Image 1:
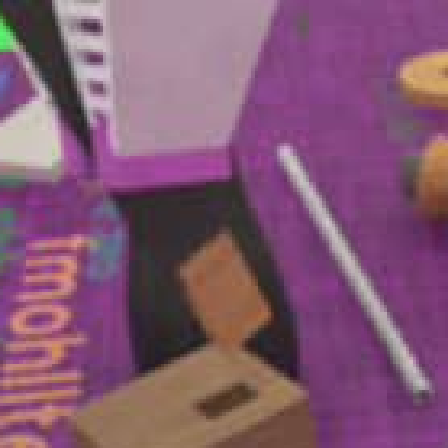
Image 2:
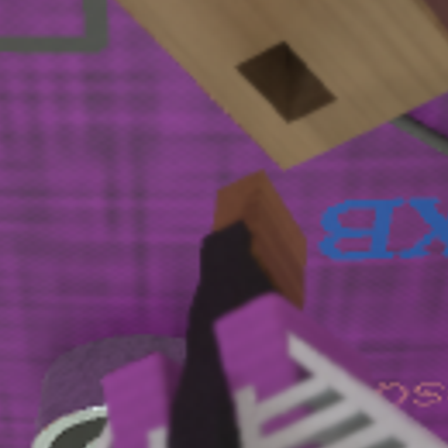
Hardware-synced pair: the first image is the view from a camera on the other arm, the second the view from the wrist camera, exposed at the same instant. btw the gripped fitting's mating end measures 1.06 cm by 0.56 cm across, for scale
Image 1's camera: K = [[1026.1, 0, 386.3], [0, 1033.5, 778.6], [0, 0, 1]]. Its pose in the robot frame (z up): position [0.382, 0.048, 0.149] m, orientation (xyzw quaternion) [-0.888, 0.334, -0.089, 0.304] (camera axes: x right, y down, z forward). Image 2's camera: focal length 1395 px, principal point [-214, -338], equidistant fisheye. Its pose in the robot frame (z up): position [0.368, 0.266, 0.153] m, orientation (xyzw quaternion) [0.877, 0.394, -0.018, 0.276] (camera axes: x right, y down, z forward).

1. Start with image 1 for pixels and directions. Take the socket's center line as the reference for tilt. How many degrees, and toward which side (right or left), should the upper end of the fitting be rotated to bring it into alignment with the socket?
19° to the right
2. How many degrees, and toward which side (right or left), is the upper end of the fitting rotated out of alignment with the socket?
19° to the left
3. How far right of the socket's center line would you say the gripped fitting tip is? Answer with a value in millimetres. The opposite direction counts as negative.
+5
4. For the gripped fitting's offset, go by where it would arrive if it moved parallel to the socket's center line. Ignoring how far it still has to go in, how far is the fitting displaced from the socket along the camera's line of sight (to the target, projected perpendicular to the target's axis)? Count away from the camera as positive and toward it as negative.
-3 mm
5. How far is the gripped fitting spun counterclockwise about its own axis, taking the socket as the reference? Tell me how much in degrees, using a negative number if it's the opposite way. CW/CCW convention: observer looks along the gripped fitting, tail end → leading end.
-4
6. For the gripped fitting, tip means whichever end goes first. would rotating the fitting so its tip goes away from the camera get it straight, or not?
no
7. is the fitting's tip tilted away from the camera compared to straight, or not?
yes
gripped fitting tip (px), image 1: [243, 331]
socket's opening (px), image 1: [226, 400]
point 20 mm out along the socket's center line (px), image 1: [207, 298]
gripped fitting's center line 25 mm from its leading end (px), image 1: [168, 200]
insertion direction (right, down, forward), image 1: [0.05, 0.60, 0.80]
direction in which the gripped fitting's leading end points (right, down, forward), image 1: [0.36, 0.49, 0.79]
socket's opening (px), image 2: [286, 83]
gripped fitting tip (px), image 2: [262, 212]
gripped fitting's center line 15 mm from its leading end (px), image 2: [255, 287]
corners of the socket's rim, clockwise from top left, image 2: [233, 66], [284, 40], [337, 99], [288, 123]
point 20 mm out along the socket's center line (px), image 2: [289, 216]
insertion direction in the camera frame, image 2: [0.25, -0.47, 0.85]
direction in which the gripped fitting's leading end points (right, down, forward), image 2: [0.34, -0.16, 0.93]
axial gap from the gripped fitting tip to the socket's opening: 15 mm
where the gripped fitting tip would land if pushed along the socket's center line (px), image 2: [262, 116]
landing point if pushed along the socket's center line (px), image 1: [255, 405]
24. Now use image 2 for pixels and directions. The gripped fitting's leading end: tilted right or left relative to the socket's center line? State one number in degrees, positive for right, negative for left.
+2
